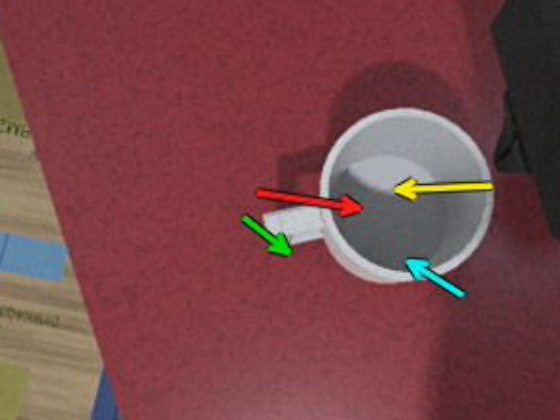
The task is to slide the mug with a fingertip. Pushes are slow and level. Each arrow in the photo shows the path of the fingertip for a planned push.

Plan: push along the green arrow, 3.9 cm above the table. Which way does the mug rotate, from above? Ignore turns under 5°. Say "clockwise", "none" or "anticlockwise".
anticlockwise
